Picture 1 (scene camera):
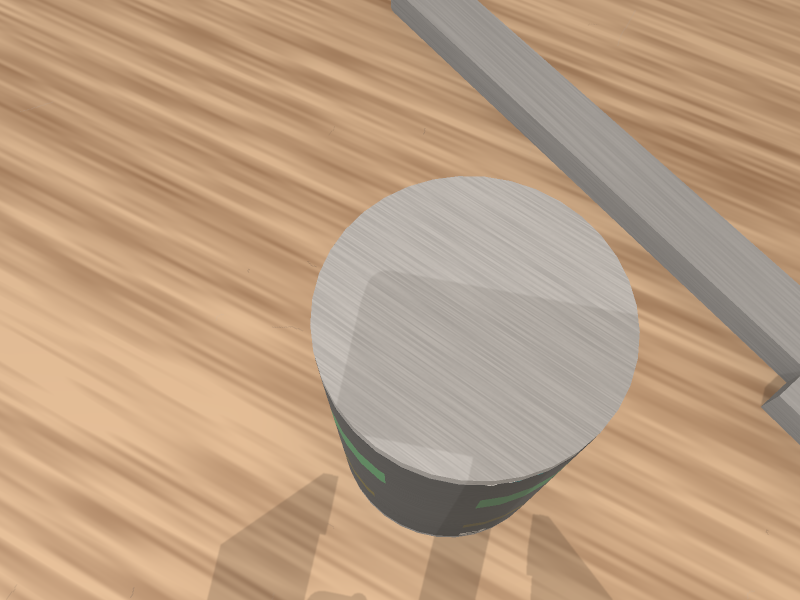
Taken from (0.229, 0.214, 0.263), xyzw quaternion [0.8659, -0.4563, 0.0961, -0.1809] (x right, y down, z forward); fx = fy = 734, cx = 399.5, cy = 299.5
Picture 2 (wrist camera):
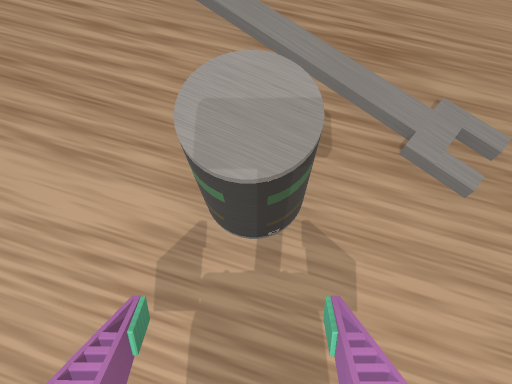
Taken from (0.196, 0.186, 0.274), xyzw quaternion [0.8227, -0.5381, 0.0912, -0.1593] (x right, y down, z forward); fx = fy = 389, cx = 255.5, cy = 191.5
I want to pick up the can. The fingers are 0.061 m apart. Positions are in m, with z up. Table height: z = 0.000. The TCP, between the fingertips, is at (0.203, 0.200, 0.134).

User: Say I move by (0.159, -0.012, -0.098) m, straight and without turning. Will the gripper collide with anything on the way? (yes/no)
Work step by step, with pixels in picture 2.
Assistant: Path of the gripper's tip: (235, 307) to (355, 112)
Height above the table: 0.134 m to 0.036 m
After 0.073 m, a finger hits the can at (240, 187).
Answer: yes

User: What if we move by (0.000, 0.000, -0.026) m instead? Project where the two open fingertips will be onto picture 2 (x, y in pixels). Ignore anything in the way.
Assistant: (166, 312) and (315, 312)

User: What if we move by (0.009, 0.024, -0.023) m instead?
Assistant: (124, 267) and (269, 266)
